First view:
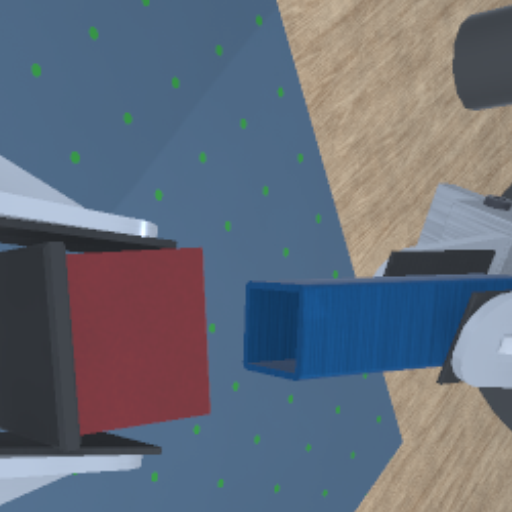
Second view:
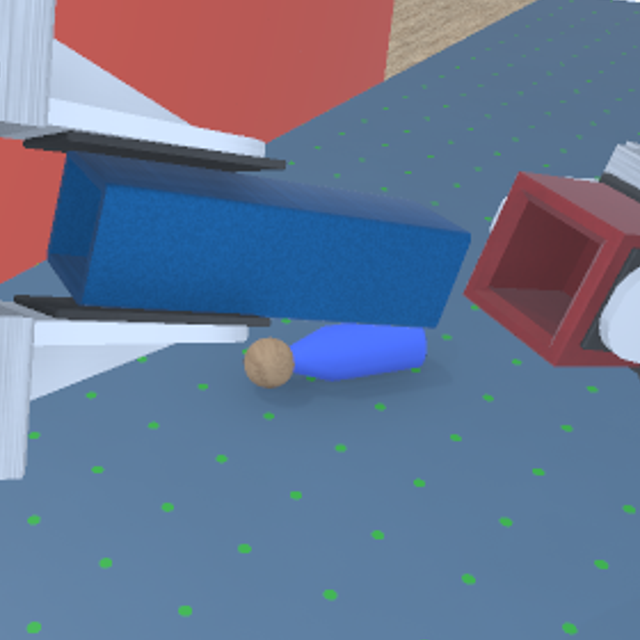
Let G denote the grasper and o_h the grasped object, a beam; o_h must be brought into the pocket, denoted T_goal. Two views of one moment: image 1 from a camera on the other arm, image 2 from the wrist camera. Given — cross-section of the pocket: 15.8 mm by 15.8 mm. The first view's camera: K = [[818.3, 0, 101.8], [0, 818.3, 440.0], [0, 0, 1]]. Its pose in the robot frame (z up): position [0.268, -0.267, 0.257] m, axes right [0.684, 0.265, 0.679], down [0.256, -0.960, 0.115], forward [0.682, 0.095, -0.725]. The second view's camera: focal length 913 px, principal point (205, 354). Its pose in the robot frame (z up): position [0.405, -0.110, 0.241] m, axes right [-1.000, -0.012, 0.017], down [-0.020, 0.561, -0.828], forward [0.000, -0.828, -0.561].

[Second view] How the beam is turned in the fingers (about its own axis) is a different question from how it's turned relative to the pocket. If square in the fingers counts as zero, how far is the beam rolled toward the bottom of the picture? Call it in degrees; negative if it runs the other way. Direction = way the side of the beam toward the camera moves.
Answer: 19
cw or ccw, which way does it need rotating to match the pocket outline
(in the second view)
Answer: cw
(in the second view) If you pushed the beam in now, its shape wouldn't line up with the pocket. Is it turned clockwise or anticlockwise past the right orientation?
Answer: It's turned anticlockwise past it.
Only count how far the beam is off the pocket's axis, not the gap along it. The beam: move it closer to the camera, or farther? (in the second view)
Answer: Closer
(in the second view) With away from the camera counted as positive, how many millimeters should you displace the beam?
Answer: -2 mm
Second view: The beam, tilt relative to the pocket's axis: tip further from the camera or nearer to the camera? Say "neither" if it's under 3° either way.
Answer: neither
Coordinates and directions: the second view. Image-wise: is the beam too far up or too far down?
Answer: Too far down
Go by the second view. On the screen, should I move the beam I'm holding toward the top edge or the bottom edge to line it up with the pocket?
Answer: top
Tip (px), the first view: (271, 329)
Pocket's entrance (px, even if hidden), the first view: (164, 330)
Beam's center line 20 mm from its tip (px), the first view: (365, 323)
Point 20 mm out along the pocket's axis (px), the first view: (271, 319)
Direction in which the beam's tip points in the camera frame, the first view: [-0.90, 0.11, -0.43]
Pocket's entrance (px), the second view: (534, 267)
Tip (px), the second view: (422, 263)
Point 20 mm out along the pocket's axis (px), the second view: (439, 260)
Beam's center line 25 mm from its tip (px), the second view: (280, 247)
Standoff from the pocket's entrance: 21 mm
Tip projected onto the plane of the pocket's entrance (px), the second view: (523, 270)
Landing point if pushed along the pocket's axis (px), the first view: (160, 342)
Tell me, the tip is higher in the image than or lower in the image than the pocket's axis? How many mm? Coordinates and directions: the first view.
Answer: Lower, 2 mm
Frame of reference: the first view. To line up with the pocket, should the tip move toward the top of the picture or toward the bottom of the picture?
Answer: Up
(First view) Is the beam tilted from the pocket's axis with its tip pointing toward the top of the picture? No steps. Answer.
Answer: Yes
